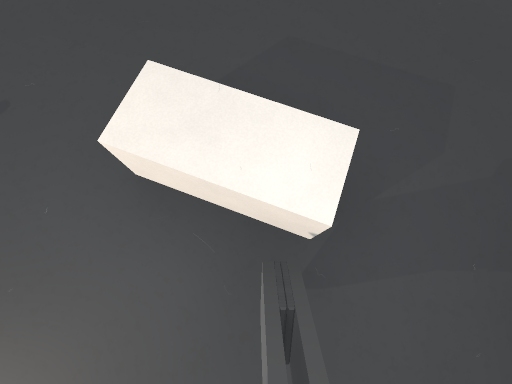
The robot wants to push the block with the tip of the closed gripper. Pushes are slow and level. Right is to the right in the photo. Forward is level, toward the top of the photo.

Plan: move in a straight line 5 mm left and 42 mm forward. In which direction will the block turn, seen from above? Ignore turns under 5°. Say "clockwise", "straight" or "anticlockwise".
anticlockwise

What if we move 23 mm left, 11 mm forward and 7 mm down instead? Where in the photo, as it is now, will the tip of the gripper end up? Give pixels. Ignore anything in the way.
[218, 255]

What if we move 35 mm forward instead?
[275, 192]

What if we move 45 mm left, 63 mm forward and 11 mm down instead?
[176, 141]

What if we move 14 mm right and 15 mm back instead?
[319, 334]
